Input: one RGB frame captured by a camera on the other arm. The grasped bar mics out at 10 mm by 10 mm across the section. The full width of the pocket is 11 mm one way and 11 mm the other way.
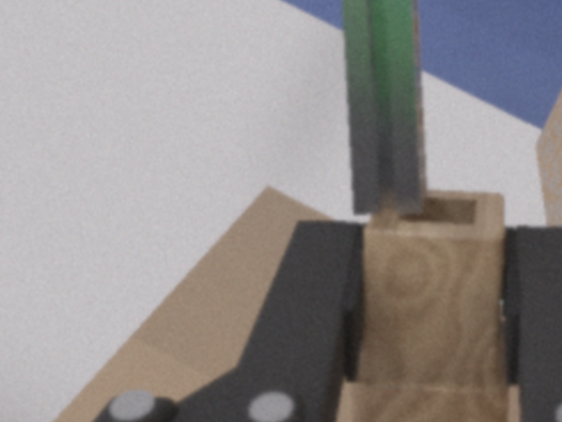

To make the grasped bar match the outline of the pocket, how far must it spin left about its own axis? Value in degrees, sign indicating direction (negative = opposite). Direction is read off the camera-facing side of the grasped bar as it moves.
0
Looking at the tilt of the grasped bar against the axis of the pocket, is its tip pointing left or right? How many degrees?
Right, 5°
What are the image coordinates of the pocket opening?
(438, 210)
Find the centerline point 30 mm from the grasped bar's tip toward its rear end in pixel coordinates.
(381, 2)
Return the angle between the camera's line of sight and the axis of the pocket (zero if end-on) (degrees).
71°
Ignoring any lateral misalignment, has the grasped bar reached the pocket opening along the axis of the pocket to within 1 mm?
Yes
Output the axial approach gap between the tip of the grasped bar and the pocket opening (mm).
0.6 mm
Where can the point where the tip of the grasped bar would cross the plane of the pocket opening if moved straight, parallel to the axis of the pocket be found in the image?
(391, 206)
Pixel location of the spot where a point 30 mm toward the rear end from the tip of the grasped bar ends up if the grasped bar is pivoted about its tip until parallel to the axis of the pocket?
(397, 1)
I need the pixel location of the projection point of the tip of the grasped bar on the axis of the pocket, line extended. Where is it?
(438, 206)
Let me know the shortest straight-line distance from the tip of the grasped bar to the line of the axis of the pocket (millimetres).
7.1 mm
